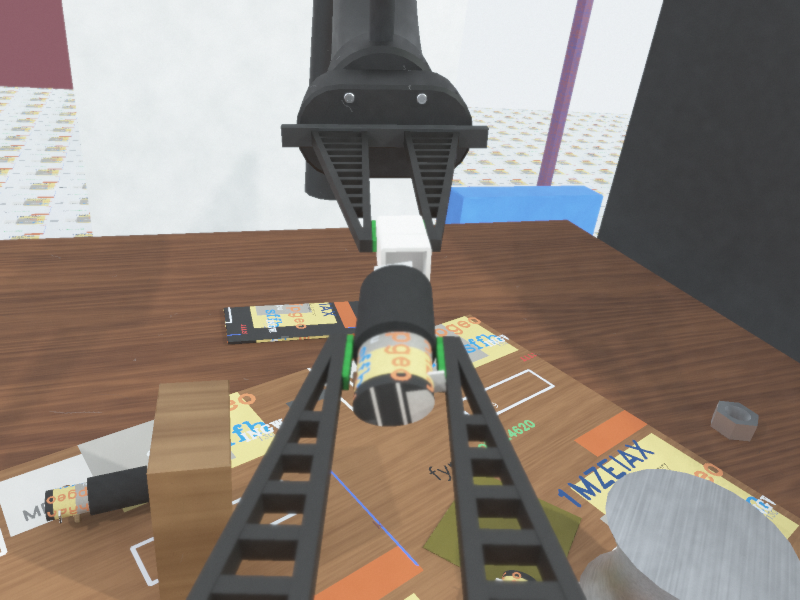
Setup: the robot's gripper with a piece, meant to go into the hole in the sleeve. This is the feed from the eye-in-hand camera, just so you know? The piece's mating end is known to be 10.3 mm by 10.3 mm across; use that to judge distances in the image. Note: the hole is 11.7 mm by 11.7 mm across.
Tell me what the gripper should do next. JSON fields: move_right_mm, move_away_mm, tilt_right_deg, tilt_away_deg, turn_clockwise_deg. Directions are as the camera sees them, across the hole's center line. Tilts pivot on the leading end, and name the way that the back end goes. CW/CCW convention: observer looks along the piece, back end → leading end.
{"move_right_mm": 3.1, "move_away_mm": 1.1, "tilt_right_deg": 5, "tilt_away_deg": 1, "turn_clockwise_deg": 10}
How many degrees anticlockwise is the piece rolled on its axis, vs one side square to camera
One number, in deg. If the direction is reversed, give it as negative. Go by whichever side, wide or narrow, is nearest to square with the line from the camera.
10
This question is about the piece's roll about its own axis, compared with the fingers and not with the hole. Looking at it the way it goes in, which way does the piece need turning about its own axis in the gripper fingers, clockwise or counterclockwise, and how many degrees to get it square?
10° clockwise
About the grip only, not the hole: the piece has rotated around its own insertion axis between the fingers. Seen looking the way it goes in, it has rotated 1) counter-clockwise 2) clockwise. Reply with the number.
1
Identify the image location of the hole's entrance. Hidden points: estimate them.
(405, 270)
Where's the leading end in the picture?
(396, 279)
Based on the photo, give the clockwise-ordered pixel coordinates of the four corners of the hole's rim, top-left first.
(385, 251), (427, 251), (425, 287), (384, 288)
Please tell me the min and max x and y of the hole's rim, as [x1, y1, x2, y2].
[384, 251, 427, 288]
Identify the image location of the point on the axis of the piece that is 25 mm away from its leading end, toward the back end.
(395, 329)
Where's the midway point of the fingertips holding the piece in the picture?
(394, 342)
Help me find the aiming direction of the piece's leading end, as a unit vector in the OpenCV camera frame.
[0.01, -0.51, 0.86]
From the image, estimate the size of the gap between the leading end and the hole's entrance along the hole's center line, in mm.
6.3 mm
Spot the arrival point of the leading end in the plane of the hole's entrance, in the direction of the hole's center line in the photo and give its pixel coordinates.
(394, 268)
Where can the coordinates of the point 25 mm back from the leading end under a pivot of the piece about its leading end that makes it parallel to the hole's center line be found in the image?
(404, 329)
